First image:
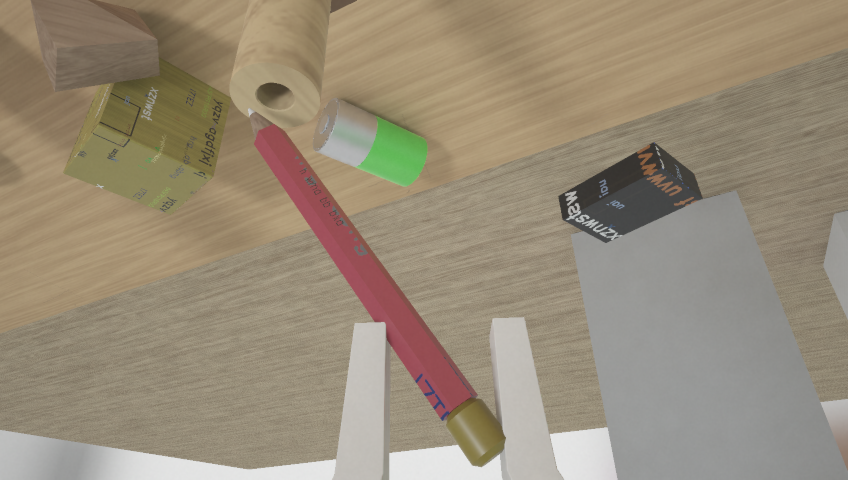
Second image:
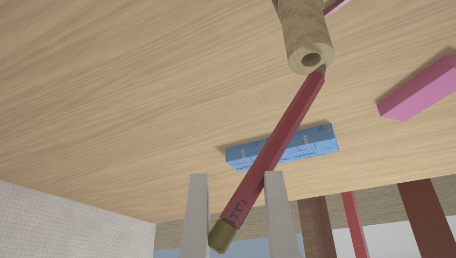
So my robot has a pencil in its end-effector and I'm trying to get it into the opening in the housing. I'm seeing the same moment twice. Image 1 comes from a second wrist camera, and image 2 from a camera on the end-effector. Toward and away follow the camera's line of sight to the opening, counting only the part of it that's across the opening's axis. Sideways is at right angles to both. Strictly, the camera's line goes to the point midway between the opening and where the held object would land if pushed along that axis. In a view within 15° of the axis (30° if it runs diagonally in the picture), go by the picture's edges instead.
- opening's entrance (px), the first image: (275, 97)
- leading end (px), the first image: (249, 109)
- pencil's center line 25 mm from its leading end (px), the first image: (301, 183)
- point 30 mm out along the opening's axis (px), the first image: (257, 207)
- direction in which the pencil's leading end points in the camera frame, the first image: [-0.56, -0.70, 0.43]
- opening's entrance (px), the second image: (311, 60)
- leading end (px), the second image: (326, 62)
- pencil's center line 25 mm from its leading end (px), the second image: (302, 102)
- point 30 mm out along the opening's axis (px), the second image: (324, 117)
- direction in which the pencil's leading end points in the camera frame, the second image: [0.53, -0.73, 0.43]
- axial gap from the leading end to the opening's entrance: 0.0025 m
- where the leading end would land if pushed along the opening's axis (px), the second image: (325, 58)
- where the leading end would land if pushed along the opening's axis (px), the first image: (251, 101)

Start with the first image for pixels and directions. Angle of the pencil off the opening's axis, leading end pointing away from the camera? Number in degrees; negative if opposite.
14

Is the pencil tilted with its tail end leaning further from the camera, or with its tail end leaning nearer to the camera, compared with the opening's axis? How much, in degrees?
14° nearer

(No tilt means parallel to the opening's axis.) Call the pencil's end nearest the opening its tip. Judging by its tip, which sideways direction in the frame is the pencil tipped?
Left

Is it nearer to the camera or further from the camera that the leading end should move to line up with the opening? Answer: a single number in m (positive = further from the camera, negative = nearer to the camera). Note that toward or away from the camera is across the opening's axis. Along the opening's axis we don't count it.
-0.0031

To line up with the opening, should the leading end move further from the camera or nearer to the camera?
nearer
